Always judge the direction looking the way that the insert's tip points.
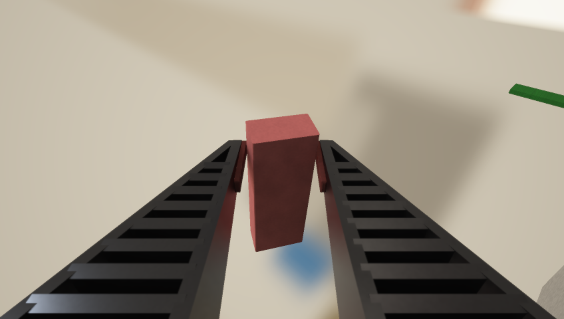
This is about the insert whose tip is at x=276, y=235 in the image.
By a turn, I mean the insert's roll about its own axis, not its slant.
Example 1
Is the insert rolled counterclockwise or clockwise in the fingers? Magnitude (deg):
counterclockwise, 15.6°
